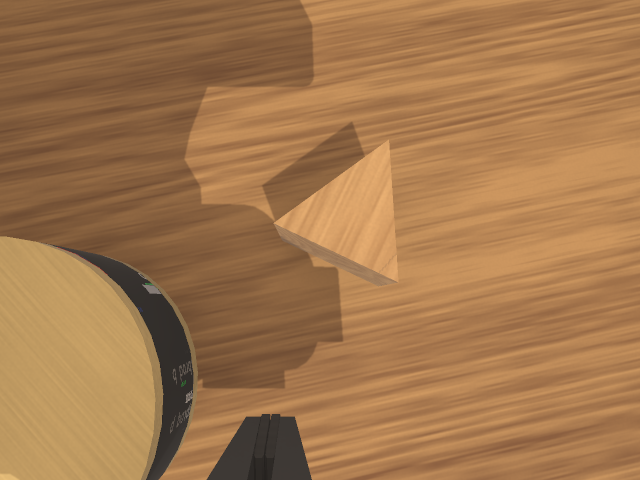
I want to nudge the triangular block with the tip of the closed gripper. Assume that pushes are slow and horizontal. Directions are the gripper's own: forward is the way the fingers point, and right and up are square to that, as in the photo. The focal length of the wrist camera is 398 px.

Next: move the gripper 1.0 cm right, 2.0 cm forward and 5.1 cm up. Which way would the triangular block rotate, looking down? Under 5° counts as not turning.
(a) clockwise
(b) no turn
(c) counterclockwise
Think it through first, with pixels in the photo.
The push goes from (271, 436) to (312, 222).
In the photo, it goes mostly up.
The center of mass is at (348, 224). Projected to the push's height, it's at (352, 216).
The push's line passes left of the center of mass.
Pushing up, left of the center of mass, turns it clockwise.
Answer: a

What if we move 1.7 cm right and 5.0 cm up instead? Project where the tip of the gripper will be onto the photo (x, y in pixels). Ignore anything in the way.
(345, 241)
